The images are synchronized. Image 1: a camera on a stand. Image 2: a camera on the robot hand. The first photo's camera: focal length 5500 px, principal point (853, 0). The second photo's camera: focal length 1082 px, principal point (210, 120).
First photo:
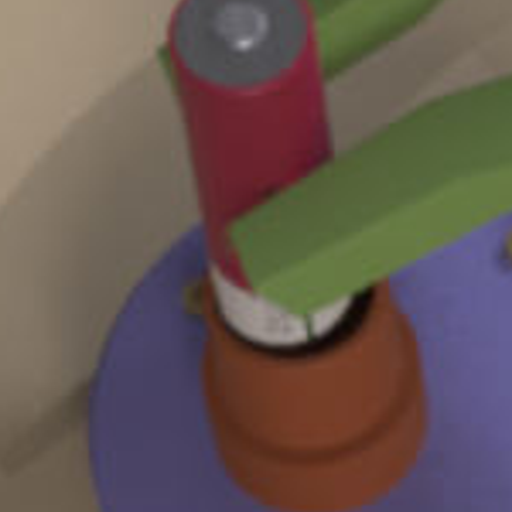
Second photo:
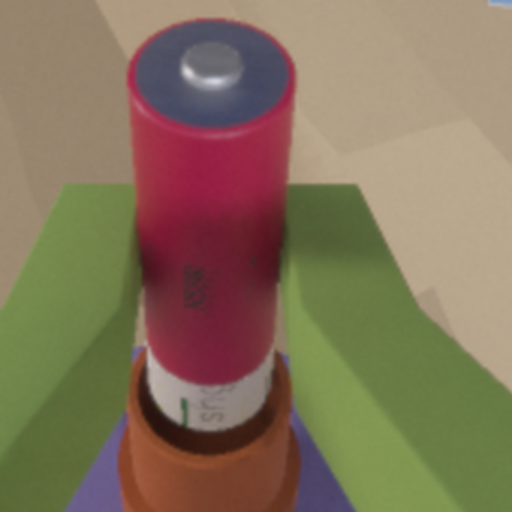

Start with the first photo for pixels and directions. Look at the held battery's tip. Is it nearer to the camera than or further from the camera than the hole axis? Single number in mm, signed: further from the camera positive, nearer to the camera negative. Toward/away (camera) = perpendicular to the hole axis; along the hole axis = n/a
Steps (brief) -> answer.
The first photo: tip at (284, 285), hole at (295, 288)
The second photo: tip at (210, 375), hole at (209, 388)
Let g be the gap along the axis, d the offset away from the first photo's camera, and s the offset to the right in the first photo
s ≈ -1.0 mm
In the first photo it looks 0.5 mm out along the axis: 0.5 g + 0.87 d = 0.5
In the second photo it looks 1.4 mm out along the axis: 0.5 g - 0.14 d - 0.86 s = 1.4
Solving: g = 1.1 mm, d = 0.0 mm
Answer: 0.0
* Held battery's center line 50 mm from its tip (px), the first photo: (240, 30)
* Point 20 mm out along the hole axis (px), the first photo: (276, 191)
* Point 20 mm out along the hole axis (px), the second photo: (209, 290)
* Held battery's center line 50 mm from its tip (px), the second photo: (211, 71)
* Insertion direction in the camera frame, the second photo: [0.00, 0.69, 0.72]
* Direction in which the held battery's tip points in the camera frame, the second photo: [0.00, 0.68, 0.73]
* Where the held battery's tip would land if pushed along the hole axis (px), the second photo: (210, 380)
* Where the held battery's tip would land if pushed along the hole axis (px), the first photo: (285, 290)
